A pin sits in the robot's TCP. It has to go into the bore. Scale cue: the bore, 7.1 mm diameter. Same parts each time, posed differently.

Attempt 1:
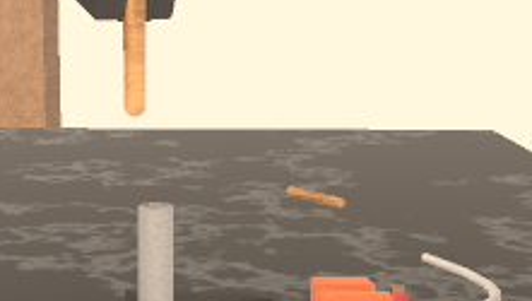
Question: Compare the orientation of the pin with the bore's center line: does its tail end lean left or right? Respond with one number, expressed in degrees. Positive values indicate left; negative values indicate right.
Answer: 0

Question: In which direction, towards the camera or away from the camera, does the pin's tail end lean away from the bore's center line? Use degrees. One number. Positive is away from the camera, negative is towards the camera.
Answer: 0

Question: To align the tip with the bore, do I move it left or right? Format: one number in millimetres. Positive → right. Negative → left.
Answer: 6
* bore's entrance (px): (155, 205)
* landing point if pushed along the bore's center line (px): (135, 212)

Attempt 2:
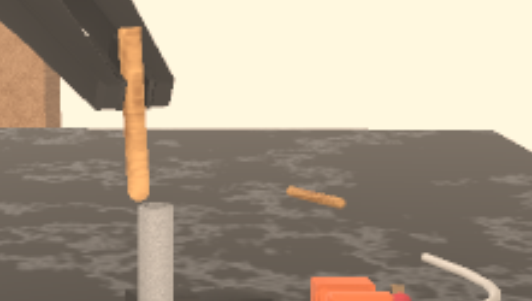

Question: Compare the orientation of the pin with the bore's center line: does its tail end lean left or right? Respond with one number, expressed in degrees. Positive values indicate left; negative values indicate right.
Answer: 3

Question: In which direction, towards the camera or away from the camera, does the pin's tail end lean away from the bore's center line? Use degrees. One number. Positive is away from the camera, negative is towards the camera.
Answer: -3

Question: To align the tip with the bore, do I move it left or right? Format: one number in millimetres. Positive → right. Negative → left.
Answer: 5
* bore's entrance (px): (155, 205)
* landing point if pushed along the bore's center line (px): (139, 211)

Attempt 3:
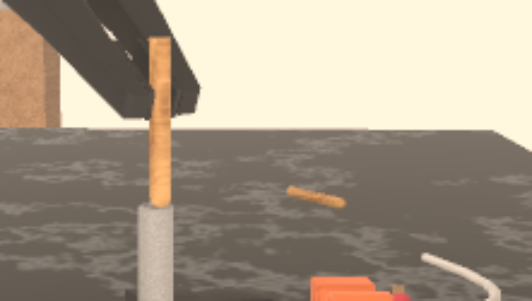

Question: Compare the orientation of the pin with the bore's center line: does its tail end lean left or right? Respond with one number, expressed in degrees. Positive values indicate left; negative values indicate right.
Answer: 0

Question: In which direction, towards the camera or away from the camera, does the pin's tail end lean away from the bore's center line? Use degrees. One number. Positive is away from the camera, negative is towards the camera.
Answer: -4

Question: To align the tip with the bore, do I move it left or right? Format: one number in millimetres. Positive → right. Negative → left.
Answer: -2
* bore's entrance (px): (155, 205)
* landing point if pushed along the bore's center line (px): (160, 207)

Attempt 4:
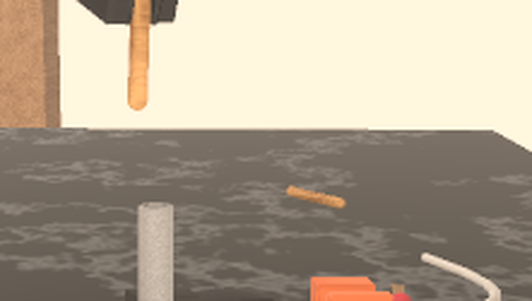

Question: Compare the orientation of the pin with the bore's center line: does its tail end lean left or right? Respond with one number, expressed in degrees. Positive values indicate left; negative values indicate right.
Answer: -2

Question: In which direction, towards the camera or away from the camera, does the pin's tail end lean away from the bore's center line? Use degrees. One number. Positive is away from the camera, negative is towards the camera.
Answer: 13

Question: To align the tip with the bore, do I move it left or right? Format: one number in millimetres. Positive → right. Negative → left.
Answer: 6
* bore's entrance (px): (155, 205)
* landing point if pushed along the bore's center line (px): (137, 194)

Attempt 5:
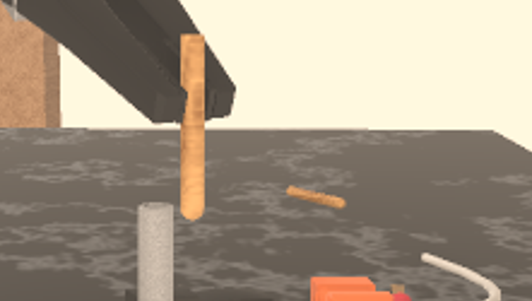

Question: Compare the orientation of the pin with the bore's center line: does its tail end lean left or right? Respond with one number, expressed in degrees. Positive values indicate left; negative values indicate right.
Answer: 0

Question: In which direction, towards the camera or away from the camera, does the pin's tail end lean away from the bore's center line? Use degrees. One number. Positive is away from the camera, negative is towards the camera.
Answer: 0

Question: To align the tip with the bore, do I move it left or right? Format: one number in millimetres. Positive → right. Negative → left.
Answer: -11
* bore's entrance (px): (155, 205)
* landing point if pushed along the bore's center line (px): (192, 224)

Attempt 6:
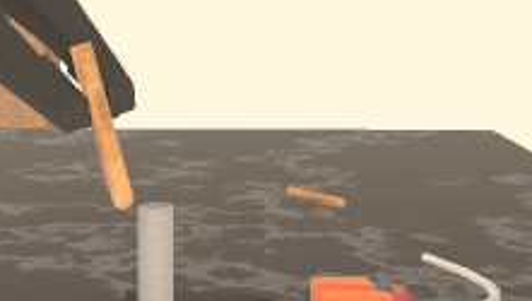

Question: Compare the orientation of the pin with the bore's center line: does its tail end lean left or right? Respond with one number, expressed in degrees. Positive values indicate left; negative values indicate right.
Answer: 14

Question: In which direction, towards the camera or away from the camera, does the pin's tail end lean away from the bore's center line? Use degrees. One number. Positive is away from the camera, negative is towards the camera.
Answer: -6

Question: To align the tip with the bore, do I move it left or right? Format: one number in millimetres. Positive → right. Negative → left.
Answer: 9
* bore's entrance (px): (155, 205)
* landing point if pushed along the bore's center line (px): (125, 209)

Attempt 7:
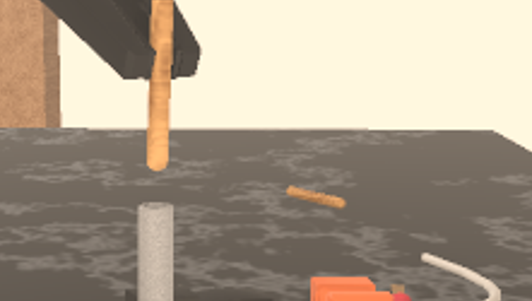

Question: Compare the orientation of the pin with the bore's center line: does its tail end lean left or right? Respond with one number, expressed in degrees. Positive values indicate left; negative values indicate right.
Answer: -2

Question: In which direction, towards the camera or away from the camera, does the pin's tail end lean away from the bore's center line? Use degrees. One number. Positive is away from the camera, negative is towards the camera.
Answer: 0

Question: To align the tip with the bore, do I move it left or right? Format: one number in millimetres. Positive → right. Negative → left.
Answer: 0
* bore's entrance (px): (155, 205)
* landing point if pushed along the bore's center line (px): (156, 207)

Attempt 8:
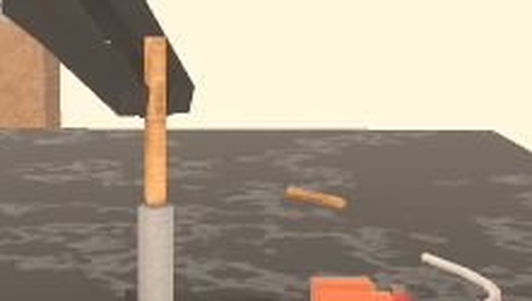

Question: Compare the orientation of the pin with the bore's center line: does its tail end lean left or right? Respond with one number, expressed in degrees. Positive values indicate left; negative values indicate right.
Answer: 0

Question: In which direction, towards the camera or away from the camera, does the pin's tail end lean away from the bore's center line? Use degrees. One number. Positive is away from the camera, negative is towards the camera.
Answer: 0

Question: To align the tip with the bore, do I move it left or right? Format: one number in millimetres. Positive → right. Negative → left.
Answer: 0
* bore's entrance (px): (155, 205)
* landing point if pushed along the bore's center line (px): (155, 205)
